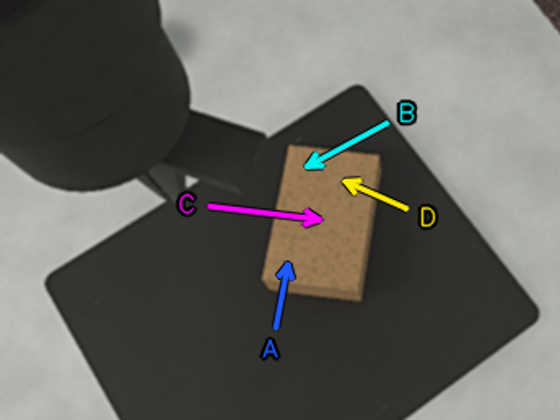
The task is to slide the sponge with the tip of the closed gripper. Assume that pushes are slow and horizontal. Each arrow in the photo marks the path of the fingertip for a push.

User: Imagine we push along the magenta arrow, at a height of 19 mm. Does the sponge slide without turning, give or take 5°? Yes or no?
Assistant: Yes
